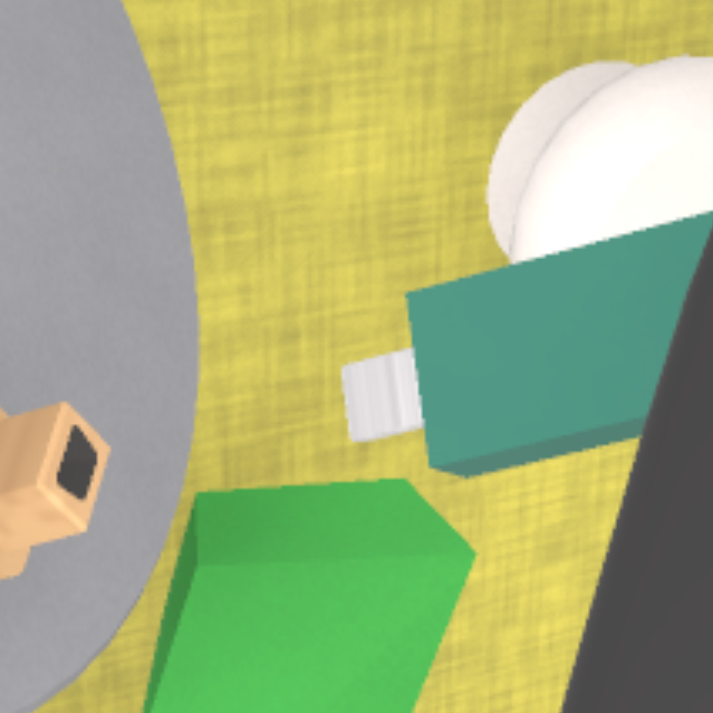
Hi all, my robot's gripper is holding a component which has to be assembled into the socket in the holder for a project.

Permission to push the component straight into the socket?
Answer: No. Roll the component 31° clockwise, as seen from its rear end. Move the component 1 mm toward the top of the picture and 1 mm to the far side. Then push it straight in.

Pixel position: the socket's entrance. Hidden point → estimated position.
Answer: (78, 465)

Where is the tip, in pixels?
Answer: (355, 406)

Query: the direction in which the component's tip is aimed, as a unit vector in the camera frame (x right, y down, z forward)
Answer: [-0.93, 0.22, 0.29]

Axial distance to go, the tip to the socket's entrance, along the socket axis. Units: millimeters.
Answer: 25 mm

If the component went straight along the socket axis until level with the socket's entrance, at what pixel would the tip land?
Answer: (78, 482)

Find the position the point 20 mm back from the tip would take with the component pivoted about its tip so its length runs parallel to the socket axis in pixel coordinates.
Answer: (594, 341)
